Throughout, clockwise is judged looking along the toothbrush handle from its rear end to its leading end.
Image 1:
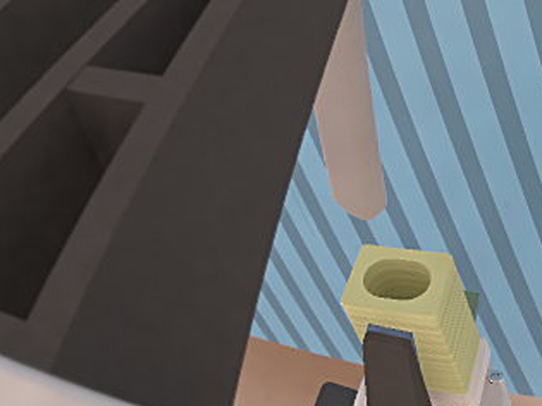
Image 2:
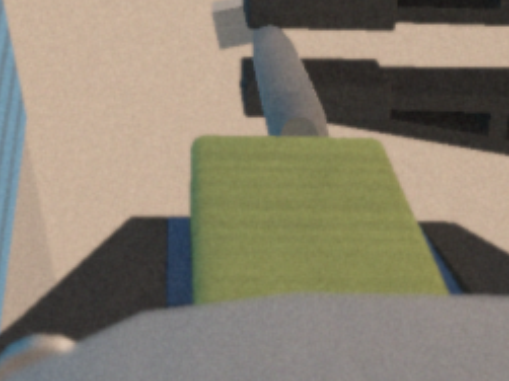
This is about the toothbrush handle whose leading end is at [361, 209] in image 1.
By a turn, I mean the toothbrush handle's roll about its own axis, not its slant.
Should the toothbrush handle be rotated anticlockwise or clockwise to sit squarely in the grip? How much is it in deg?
anticlockwise, 14 deg
